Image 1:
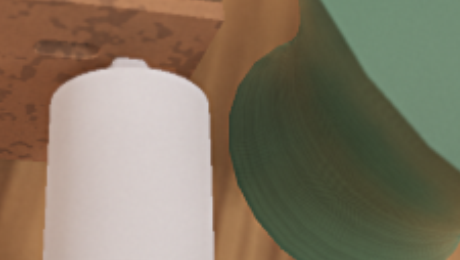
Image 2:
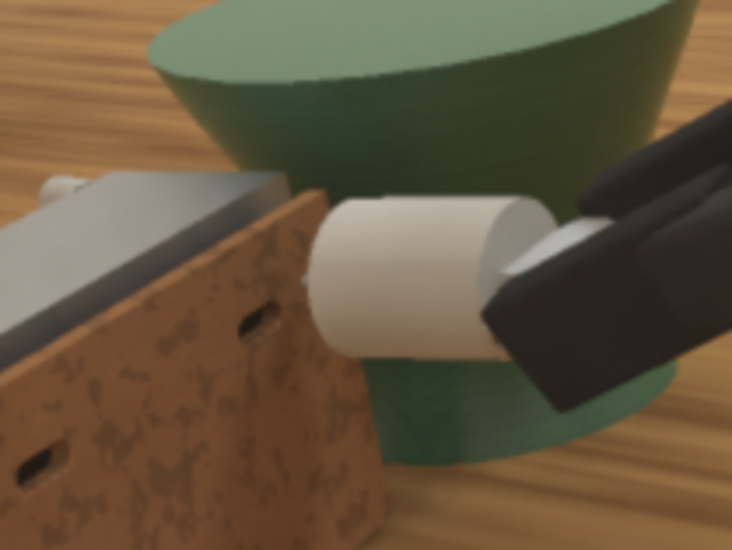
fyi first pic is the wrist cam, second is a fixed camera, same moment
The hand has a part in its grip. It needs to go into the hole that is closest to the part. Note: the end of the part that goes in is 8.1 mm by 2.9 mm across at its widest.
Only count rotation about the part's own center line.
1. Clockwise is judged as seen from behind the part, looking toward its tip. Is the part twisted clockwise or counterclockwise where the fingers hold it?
Clockwise

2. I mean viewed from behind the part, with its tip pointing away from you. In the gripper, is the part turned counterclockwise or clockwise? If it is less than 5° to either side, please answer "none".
Clockwise
